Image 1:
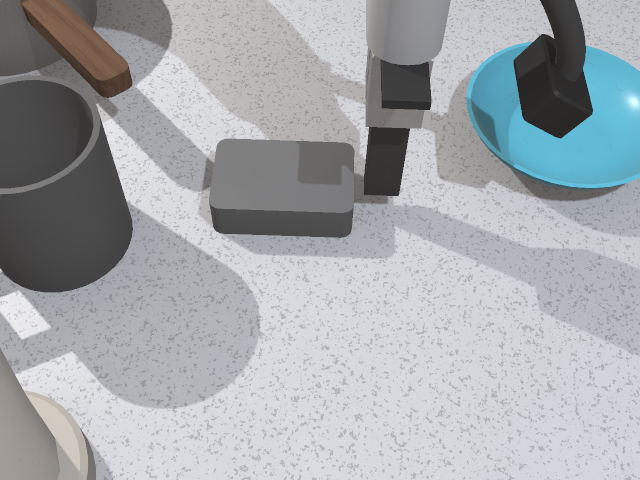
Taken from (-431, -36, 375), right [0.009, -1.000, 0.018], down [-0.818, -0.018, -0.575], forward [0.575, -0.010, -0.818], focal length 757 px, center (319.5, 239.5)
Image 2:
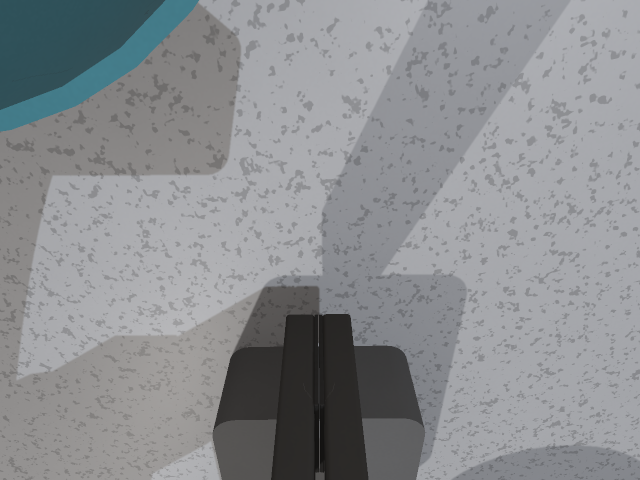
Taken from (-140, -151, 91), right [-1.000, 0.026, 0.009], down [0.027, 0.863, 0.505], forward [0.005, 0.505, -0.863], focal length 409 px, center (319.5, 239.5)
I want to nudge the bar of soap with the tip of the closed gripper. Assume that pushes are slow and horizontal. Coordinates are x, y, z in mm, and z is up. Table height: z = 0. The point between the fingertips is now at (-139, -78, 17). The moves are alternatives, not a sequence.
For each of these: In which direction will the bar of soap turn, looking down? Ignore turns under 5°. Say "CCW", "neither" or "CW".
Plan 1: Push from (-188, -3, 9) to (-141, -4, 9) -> CW
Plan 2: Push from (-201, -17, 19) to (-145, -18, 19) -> neither
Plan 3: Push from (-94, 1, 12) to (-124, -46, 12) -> CW
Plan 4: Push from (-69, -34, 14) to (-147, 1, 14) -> CCW
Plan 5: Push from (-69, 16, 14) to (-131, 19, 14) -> CCW
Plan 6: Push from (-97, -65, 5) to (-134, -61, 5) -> CW
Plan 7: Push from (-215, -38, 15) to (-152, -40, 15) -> CCW
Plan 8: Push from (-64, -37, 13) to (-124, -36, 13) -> CW
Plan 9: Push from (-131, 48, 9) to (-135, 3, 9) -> neither
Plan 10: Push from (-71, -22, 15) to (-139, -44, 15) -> CW
